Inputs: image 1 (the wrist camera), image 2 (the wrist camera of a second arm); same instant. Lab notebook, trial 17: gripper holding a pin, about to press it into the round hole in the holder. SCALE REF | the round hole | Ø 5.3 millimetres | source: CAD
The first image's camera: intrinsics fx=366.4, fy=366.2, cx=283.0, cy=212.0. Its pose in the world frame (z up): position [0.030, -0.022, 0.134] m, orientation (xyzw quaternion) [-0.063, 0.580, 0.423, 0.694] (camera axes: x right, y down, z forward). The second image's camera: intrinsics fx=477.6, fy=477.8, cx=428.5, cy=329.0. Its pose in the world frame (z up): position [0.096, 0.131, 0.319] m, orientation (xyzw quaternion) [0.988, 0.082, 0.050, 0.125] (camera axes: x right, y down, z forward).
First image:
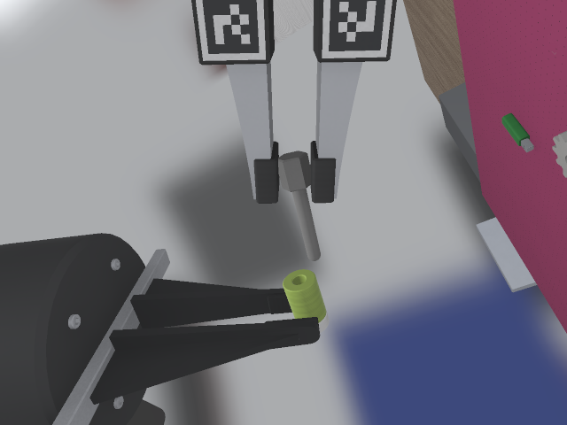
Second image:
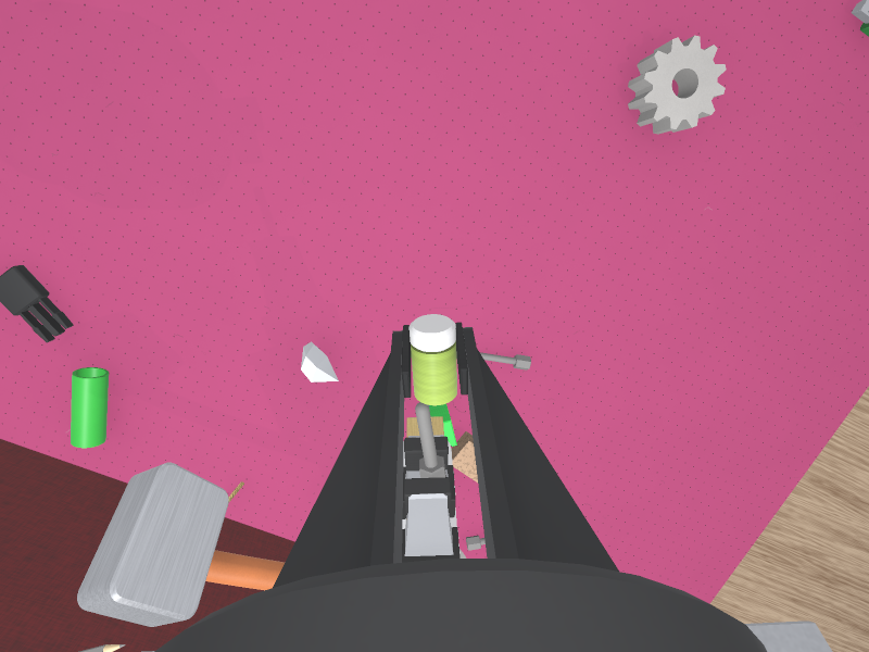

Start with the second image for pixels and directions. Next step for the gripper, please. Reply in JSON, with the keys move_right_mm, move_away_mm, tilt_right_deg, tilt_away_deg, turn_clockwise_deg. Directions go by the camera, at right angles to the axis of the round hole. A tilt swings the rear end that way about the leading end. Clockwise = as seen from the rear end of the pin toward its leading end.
{"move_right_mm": 4.8, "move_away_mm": -8.9, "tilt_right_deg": -4, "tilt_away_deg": -3, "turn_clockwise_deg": 0}
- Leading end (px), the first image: [315, 259]
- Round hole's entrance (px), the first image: [298, 279]
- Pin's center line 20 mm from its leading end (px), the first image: [303, 209]
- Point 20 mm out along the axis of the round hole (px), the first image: [284, 236]
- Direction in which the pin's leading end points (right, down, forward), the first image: [0.23, 0.89, 0.39]
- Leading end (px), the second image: [421, 403]
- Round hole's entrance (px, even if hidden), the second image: [435, 392]
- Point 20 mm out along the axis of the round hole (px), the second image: [438, 442]
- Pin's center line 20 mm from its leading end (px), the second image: [428, 446]
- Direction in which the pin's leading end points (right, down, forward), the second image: [-0.12, -0.84, -0.53]
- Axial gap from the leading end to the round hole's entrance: 10.7 mm
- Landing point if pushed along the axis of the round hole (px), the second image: [419, 376]
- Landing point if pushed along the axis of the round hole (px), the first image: [322, 283]
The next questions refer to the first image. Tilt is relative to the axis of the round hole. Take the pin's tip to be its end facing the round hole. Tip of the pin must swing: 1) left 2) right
2
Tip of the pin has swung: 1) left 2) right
1
